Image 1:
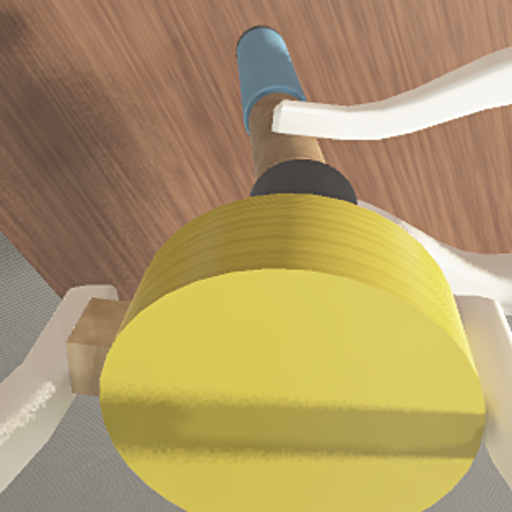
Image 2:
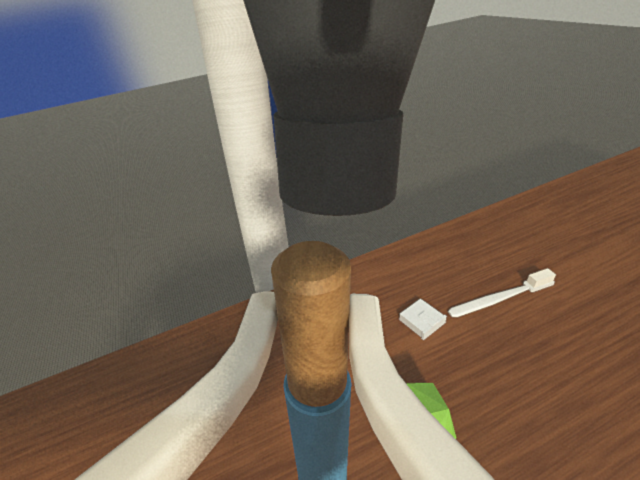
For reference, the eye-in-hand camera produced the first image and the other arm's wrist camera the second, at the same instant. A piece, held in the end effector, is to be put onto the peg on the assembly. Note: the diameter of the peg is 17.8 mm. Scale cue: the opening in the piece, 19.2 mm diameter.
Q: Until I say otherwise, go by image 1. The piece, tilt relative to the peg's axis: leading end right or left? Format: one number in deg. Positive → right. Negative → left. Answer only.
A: +9

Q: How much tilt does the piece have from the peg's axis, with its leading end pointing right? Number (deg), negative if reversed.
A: +9

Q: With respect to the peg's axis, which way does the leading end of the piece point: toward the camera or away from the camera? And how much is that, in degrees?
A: away, 3°

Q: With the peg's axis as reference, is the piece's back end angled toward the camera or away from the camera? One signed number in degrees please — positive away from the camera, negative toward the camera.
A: -3

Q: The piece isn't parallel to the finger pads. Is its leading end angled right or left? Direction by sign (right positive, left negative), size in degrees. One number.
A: 0

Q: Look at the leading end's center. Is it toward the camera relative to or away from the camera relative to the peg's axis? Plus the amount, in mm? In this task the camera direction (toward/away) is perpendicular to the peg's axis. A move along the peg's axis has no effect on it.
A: toward, 5.8 mm
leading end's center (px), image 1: (302, 207)
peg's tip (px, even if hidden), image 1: (296, 195)
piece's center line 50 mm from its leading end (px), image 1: (288, 398)
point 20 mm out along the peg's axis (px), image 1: (307, 242)
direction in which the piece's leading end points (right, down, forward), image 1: [0.09, -0.49, 0.87]
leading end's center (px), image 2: (337, 193)
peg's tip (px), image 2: (310, 259)
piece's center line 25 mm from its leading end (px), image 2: (338, 44)
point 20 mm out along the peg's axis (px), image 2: (305, 176)
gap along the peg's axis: 15.9 mm
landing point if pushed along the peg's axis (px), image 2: (336, 256)
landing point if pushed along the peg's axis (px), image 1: (293, 172)

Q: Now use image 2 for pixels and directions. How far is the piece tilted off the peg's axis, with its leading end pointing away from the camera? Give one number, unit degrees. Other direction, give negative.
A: -9
